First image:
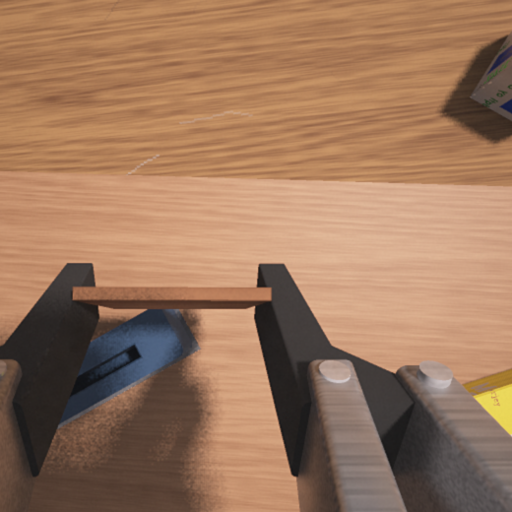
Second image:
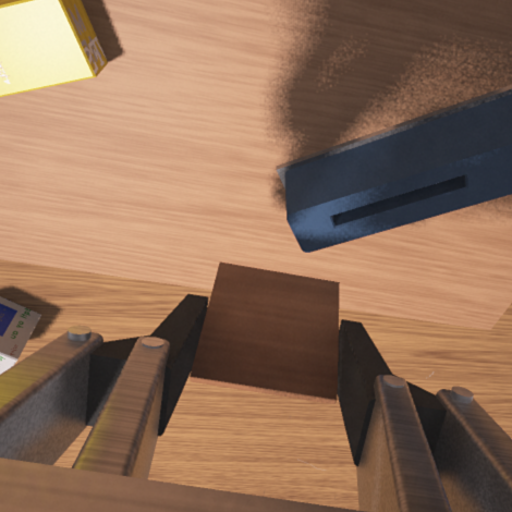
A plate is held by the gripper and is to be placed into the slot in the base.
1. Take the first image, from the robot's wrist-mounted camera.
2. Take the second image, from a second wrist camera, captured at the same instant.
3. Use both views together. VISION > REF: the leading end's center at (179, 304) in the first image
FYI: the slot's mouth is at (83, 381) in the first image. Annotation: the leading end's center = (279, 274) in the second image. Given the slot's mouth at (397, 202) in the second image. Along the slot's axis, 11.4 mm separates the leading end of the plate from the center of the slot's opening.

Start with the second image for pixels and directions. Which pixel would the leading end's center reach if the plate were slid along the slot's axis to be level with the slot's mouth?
(278, 250)
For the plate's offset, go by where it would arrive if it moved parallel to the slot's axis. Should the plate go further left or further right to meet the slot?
right
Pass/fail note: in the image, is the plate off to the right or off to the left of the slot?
Off to the left
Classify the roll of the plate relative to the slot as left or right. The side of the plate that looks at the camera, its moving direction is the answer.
Right
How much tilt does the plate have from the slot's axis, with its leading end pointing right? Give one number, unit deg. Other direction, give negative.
7
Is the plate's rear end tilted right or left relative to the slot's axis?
Left
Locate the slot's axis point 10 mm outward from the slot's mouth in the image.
(403, 222)
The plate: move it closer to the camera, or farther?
Closer
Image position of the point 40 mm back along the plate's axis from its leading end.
(265, 379)
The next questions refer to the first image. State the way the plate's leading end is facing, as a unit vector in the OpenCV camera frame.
[-0.01, 0.10, 0.99]
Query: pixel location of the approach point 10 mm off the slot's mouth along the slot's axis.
(71, 386)
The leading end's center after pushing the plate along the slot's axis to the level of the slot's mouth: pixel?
(184, 305)
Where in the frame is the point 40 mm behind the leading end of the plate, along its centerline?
(172, 295)
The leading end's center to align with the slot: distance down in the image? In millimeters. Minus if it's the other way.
15.5
